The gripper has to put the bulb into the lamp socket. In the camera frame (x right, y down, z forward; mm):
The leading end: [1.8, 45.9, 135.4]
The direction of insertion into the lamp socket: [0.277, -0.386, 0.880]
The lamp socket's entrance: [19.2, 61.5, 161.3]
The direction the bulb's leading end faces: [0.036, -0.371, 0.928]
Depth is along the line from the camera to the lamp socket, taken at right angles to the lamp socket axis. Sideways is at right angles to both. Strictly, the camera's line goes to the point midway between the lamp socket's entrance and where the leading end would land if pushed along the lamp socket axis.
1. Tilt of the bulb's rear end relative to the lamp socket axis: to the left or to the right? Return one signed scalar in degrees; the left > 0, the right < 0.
-13.3
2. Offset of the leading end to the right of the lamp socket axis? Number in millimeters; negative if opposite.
-16.4
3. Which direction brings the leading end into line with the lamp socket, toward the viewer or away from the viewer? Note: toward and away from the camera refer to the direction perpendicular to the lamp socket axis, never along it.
away
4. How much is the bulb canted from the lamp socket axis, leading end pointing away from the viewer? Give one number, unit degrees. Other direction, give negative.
4.7
